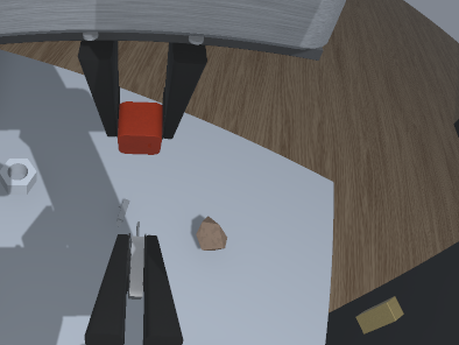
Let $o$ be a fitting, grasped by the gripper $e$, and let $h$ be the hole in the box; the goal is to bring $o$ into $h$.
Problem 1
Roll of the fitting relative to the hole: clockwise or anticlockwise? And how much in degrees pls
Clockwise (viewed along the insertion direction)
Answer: Unclear from this view: probably between 39.0 degrees clockwise and 13.0 degrees anticlockwise. I'd look again from closer, or from another side.
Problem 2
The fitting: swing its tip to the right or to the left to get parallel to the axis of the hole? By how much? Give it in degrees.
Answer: 0.0 degrees
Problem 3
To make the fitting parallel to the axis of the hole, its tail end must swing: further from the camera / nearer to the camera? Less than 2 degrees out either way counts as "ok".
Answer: further
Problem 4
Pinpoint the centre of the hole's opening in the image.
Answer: (149, 145)
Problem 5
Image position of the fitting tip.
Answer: (138, 223)
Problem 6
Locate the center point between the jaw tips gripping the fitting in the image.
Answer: (137, 248)
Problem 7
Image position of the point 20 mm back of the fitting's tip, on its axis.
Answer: (136, 269)
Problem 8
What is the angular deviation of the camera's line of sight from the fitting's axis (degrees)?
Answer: 67.1 degrees
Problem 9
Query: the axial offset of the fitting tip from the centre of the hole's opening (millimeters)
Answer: 34.7 mm
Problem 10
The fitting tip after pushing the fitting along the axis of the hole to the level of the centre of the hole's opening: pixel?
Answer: (141, 145)
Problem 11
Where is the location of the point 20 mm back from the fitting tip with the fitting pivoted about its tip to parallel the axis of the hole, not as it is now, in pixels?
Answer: (136, 271)
